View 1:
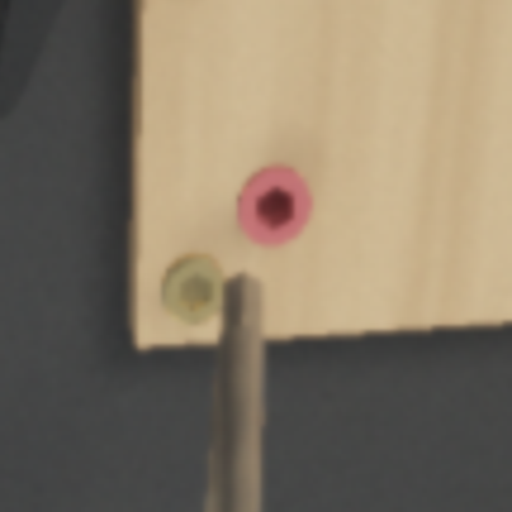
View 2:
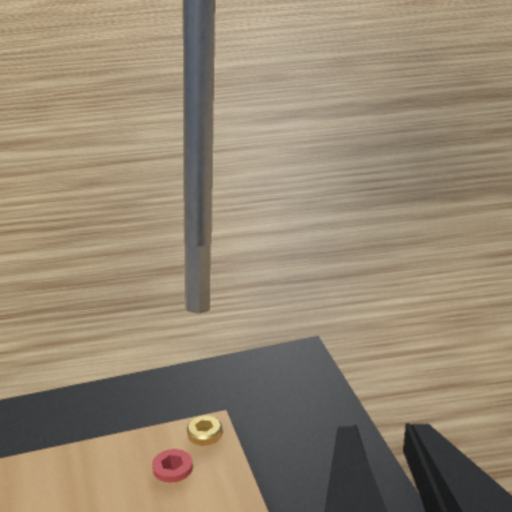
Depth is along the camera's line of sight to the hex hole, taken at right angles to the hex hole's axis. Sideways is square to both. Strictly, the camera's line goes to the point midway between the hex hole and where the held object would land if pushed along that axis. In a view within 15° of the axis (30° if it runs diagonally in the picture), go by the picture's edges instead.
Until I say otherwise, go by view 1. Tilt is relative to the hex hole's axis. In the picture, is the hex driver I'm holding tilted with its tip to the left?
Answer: No
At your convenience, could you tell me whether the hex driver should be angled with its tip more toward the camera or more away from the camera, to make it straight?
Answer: Away
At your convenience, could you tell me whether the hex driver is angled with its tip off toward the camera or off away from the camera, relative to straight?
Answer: Toward
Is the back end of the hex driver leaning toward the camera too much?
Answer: No
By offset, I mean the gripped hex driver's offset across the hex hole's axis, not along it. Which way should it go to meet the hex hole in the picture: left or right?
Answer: Right
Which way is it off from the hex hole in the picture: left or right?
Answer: Left
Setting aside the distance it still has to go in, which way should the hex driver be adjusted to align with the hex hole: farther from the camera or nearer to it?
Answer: Farther
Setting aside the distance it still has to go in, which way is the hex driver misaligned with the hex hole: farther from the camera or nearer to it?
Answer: Nearer
